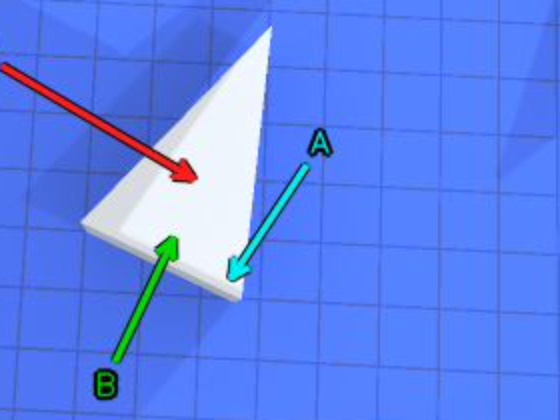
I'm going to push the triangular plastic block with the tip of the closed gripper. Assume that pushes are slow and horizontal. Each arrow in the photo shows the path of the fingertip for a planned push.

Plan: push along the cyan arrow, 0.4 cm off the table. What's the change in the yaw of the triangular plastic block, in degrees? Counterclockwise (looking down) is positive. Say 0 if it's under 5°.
-17
